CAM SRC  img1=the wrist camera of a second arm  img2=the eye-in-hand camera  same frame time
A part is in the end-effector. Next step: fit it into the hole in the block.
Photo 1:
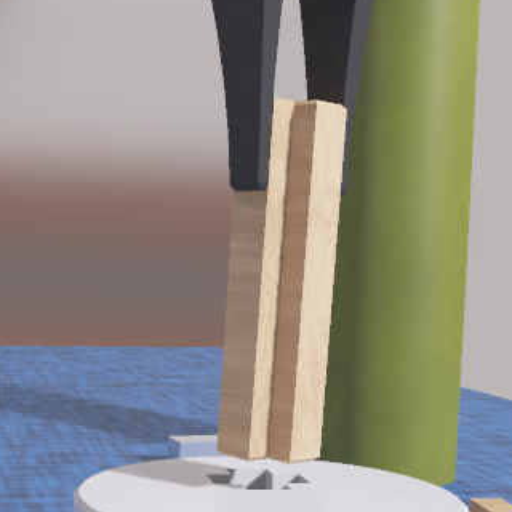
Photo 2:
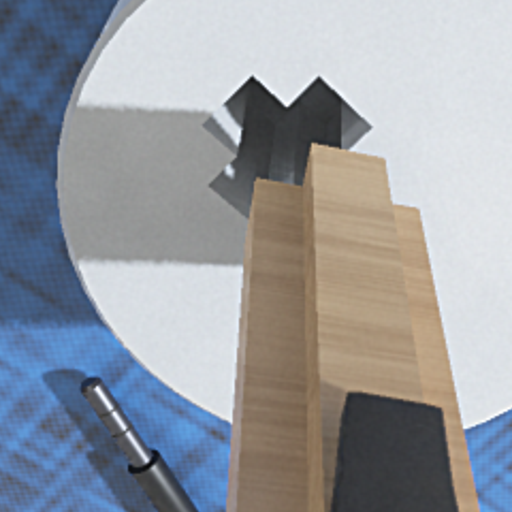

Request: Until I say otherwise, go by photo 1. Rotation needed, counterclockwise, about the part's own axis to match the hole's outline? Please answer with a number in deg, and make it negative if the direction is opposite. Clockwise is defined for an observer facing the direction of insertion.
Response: -33

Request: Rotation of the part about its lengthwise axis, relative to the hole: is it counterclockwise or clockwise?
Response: Counterclockwise

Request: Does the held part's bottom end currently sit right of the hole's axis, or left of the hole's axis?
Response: Right

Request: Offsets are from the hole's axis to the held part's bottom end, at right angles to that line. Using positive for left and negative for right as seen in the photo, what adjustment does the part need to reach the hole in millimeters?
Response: +2.6 mm

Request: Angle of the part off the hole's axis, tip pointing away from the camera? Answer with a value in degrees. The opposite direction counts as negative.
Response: 1

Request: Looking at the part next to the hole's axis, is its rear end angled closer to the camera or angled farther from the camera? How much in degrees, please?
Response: 1° closer

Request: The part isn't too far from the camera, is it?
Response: No, it isn't.

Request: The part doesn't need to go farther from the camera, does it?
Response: Yes, it does.

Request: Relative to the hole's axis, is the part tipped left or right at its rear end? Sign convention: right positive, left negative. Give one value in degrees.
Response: 2

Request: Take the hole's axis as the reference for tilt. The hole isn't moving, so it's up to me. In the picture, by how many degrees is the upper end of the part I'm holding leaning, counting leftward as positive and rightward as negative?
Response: -2°

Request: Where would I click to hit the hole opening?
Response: (257, 478)

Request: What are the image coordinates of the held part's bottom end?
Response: (267, 453)

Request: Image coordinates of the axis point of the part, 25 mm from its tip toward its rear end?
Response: (273, 370)

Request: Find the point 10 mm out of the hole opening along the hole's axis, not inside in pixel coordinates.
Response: (258, 447)

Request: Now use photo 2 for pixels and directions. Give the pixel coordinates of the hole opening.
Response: (289, 156)

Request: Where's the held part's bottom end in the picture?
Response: (331, 222)

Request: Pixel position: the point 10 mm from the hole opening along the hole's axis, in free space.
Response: (286, 180)

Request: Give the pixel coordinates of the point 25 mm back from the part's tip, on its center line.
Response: (336, 294)

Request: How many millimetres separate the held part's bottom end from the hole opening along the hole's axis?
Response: 10.2 mm

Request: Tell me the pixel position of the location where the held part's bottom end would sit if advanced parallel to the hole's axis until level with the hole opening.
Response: (332, 196)

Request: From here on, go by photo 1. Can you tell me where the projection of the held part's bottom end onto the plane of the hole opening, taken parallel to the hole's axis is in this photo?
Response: (265, 486)
